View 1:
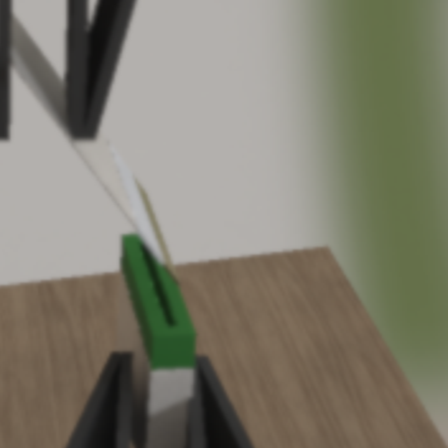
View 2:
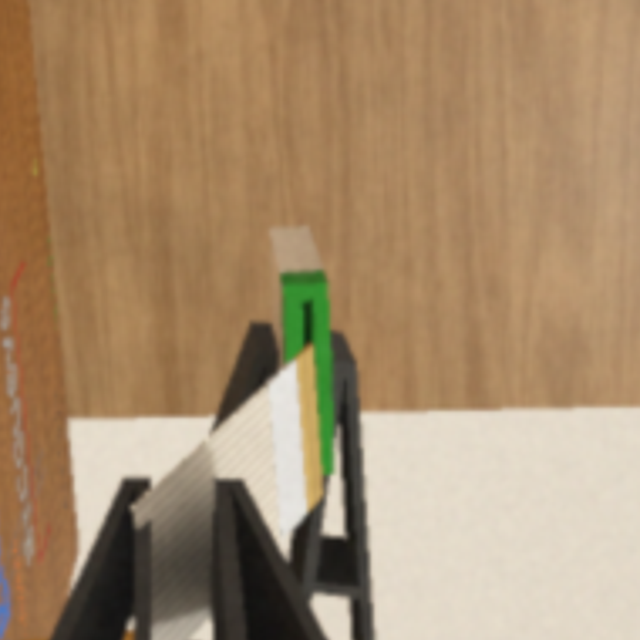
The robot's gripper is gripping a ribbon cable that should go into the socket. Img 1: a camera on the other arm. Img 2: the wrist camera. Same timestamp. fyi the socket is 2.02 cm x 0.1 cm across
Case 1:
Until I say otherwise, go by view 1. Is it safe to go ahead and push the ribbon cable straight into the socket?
No. Tilt the ribbon cable's tail end 31° right and 15° away from the camera, pivoting on its leading end. Shift the ribbon cable 1.7 mm away from the camera. Then slide it straight in.
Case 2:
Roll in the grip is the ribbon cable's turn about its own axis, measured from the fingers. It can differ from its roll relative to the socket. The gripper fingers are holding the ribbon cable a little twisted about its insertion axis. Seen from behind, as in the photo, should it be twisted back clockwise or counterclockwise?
Clockwise
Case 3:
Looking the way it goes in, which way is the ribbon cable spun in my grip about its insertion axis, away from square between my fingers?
Counterclockwise
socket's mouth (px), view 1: (156, 280)
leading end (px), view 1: (161, 236)
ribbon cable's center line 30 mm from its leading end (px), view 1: (32, 63)
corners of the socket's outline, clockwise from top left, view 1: (138, 240), (146, 240), (175, 324), (167, 325)
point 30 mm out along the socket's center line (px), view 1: (169, 63)
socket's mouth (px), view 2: (309, 381)
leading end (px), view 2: (316, 421)
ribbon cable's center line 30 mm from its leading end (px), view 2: (174, 563)
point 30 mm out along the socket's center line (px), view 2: (340, 499)
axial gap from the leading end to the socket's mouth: 7.4 mm
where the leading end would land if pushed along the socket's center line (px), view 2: (309, 395)
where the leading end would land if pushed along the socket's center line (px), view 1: (158, 287)
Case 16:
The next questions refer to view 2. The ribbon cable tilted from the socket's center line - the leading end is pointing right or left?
right
